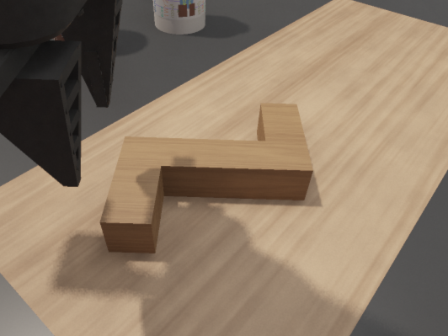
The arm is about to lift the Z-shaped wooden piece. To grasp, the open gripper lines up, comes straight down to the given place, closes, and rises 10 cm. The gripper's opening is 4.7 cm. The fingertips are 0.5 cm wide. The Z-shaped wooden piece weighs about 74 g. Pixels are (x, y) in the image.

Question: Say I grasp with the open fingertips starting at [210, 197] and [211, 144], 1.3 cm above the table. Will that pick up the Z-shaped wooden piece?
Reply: Yes
